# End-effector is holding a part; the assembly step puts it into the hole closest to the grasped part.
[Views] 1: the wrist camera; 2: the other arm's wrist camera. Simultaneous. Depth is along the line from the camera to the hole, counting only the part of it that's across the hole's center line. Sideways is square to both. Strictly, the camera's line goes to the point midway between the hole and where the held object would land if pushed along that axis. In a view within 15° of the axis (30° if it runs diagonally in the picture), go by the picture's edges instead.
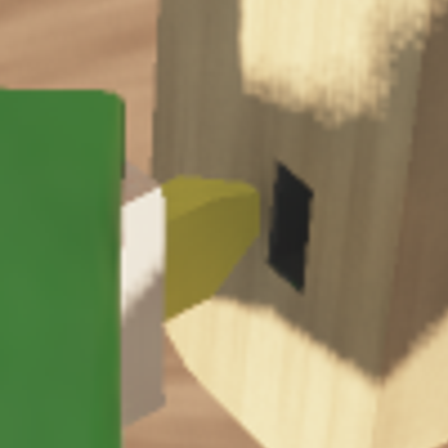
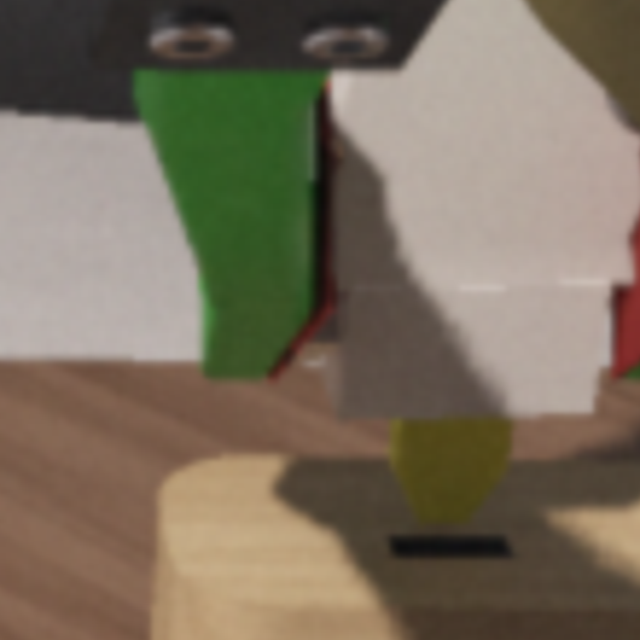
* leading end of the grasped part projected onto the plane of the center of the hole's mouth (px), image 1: (260, 205)
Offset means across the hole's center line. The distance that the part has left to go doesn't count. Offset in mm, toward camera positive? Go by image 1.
-2.9 mm
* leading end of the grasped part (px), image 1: (252, 208)
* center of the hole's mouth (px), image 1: (289, 228)
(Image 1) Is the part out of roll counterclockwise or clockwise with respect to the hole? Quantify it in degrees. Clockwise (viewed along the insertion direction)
2 deg counterclockwise
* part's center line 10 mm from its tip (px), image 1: (155, 258)
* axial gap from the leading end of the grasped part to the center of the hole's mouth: 0.8 mm
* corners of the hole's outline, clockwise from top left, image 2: (389, 535), (503, 537), (511, 557), (395, 555)
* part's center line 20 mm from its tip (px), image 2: (463, 316)
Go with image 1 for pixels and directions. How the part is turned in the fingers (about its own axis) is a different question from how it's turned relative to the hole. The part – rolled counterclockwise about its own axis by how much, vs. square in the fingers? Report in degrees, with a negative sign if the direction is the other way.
0
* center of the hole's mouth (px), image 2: (450, 546)
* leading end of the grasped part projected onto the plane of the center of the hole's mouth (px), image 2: (440, 527)
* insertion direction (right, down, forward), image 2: [-0.03, 0.83, 0.56]
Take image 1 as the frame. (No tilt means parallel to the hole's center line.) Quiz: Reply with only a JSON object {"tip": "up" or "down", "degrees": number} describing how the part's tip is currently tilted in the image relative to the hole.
{"tip": "up", "degrees": 4}
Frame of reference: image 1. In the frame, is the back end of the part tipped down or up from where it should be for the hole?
down
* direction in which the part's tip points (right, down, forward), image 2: [0.00, 0.78, 0.62]
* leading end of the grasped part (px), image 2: (441, 519)
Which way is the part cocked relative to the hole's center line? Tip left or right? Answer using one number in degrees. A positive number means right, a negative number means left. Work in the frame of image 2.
1
